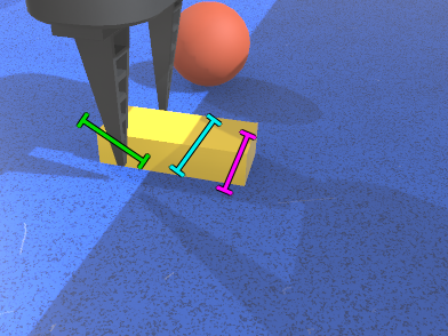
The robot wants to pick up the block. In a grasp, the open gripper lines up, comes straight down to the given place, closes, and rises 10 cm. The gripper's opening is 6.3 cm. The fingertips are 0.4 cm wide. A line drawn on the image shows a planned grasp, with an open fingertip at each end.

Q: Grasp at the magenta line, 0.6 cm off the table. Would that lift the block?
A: Yes
